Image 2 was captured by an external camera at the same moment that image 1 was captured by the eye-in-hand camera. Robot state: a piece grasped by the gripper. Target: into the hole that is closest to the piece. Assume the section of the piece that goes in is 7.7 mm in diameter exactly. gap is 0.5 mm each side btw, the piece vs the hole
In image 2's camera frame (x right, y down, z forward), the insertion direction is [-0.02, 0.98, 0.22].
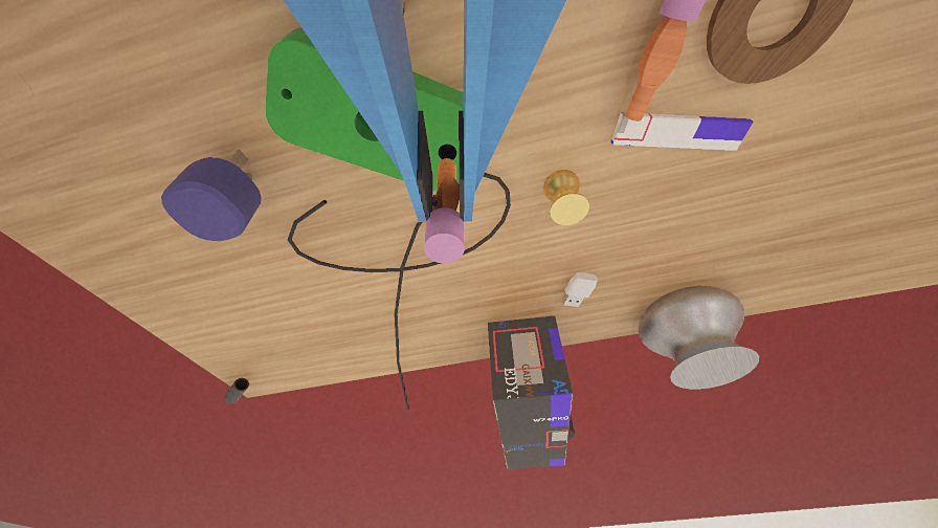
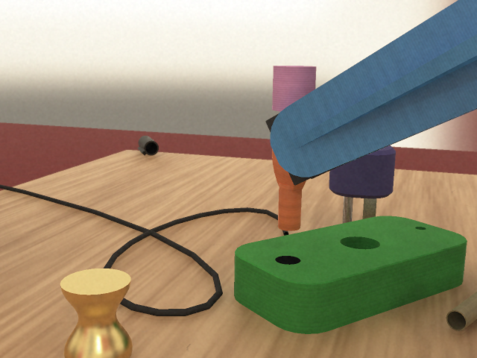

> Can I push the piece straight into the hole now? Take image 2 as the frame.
Yes. It's lined up and straight, so guide it straight in.
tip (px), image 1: (447, 165)
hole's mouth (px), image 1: (447, 152)
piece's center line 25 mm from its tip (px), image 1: (445, 198)
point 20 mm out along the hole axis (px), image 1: (446, 176)
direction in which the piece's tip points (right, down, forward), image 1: [-0.02, -0.70, 0.71]
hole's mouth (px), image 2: (287, 260)
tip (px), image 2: (289, 227)
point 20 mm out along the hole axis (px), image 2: (289, 204)
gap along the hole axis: 11.6 mm
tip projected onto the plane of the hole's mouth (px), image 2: (287, 260)
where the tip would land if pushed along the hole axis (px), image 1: (447, 152)
